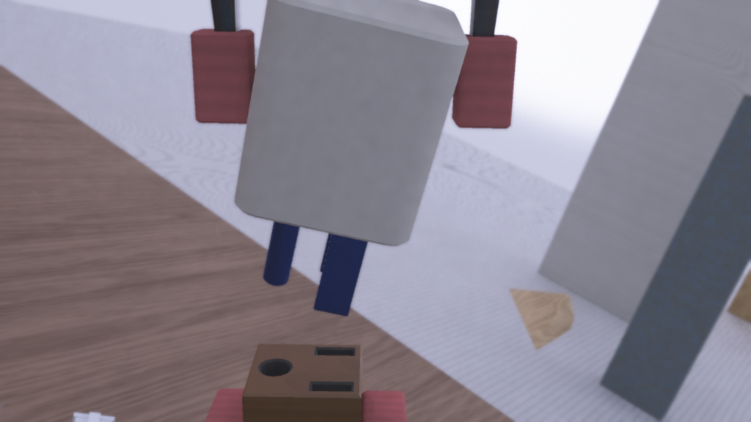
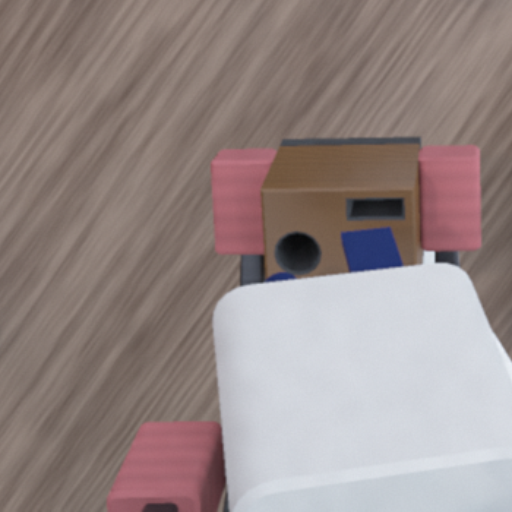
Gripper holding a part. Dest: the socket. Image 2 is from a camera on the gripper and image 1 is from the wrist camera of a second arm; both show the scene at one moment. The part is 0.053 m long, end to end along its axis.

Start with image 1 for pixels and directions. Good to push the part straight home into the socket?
Not yet. Swing the part's tail end 11.4° to the left and 10.1° away from the viewer, pivoting on its tip. Move the part 2 mm toward the viewer. Then slide it straight in.
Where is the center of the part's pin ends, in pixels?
(306, 286)
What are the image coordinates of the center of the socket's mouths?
(306, 367)
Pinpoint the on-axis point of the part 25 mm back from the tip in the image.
(333, 167)
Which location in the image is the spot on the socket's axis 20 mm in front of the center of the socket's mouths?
(305, 270)
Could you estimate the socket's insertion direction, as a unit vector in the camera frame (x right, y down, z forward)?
[-0.02, 0.95, 0.31]
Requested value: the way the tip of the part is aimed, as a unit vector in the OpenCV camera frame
[-0.23, 0.87, 0.44]
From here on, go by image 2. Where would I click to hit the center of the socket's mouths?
(340, 252)
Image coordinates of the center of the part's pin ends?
(327, 280)
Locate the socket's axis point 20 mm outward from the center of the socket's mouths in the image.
(325, 312)
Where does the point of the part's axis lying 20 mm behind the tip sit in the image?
(348, 371)
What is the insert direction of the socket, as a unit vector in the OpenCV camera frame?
[-0.01, -0.26, 0.96]
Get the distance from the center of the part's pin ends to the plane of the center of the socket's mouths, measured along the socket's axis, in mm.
16
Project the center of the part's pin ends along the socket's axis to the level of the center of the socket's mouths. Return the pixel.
(338, 236)
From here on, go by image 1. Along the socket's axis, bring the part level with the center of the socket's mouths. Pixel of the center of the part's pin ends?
(307, 361)
